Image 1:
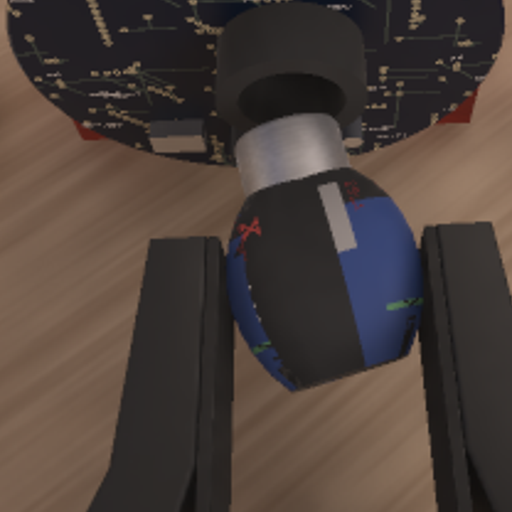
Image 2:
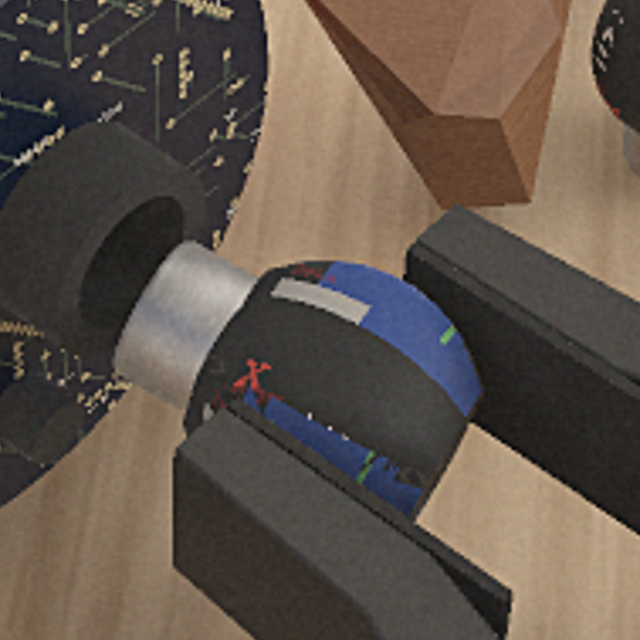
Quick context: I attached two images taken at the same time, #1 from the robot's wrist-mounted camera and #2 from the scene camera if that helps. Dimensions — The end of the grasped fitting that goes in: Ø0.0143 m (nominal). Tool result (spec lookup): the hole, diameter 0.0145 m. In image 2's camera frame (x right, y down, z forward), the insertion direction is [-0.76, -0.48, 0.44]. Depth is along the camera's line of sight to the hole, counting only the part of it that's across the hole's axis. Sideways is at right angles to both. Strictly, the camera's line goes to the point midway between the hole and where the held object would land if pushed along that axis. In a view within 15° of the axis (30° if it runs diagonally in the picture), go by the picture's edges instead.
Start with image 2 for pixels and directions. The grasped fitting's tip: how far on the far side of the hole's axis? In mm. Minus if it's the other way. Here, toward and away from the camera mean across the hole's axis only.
1
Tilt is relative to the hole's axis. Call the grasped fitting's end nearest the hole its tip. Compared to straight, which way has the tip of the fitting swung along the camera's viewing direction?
Toward the camera
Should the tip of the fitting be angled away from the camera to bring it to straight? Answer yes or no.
yes
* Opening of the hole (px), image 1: (292, 102)
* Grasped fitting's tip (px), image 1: (285, 134)
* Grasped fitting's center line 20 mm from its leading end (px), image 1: (325, 282)
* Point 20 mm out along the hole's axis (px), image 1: (295, 245)
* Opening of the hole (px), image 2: (132, 262)
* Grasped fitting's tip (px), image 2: (151, 305)
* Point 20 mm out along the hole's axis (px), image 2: (293, 374)
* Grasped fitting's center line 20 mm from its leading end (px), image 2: (337, 410)
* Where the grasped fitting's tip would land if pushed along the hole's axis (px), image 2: (124, 286)
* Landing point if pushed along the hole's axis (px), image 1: (285, 112)
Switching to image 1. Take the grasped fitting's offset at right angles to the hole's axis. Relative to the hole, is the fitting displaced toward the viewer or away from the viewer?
Away from the viewer
